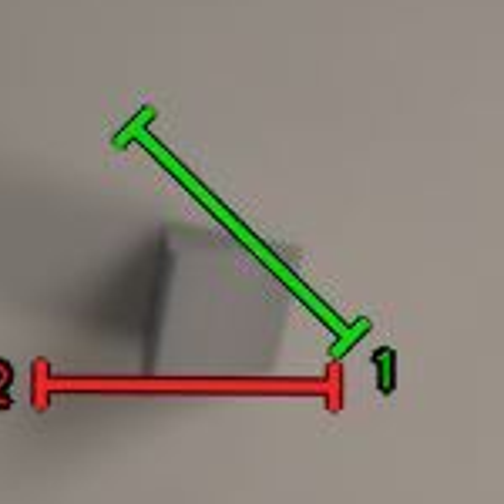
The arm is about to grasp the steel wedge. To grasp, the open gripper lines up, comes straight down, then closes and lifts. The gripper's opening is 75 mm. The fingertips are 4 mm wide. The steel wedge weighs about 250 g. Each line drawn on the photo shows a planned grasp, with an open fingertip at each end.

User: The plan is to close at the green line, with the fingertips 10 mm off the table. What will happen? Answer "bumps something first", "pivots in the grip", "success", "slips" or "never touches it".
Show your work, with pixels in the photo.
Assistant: Open fingertips: [134, 127] and [349, 338]
Way in: clear.
The fingers overlap it by 18 mm from their tips.
They meet a corner or a slope.
That's too steep for friction to hold.
Answer: slips
